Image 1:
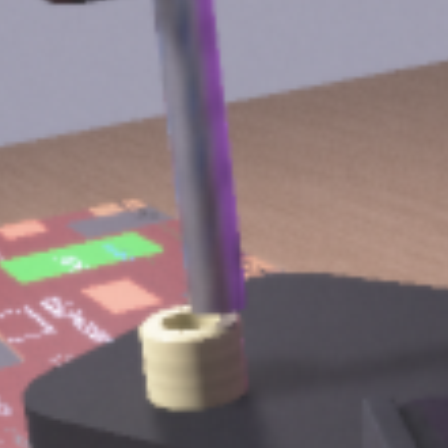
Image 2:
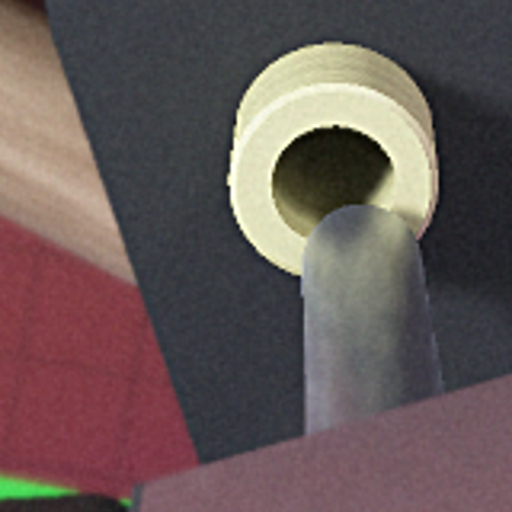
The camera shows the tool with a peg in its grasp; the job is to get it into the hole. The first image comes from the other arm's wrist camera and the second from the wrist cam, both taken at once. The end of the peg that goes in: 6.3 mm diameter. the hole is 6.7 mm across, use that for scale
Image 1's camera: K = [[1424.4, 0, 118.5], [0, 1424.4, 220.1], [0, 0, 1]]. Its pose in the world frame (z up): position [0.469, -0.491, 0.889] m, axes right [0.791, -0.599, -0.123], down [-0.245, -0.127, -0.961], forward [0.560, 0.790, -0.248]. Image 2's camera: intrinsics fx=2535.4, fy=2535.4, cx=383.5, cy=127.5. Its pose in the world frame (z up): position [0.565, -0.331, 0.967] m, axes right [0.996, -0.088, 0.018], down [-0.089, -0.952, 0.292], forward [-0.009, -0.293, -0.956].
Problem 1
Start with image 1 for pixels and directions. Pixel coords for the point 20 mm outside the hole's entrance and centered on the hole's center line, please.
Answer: x=169, y=143
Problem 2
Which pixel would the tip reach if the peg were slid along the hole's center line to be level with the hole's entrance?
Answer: x=220, y=323
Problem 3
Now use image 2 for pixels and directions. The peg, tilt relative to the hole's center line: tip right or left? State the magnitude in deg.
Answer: left, 1 degree
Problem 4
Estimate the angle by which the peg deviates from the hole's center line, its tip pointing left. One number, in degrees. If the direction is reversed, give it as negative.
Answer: 1
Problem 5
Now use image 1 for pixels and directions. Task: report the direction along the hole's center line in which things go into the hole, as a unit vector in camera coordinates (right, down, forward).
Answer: [0.12, 0.96, 0.25]
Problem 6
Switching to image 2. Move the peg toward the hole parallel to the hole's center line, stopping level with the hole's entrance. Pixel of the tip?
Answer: x=361, y=249
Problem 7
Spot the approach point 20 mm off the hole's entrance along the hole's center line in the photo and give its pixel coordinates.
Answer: x=333, y=322
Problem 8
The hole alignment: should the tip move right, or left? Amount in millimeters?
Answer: left, 1.4 mm
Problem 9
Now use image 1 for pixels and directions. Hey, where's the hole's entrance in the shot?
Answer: x=190, y=320
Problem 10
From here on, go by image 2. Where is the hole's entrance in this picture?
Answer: x=333, y=185
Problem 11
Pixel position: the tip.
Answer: x=361, y=261
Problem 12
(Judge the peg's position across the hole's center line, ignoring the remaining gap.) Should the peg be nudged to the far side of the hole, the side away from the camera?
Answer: No
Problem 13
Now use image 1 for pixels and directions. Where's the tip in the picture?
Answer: x=218, y=307
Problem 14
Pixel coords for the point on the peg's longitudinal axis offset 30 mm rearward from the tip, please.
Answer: x=186, y=31
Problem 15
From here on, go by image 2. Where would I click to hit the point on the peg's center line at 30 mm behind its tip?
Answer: x=382, y=481
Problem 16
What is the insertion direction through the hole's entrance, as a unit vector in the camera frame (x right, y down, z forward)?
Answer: [-0.02, -0.29, 0.96]
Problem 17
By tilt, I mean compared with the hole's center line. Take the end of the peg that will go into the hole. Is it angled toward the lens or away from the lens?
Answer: Away from the lens
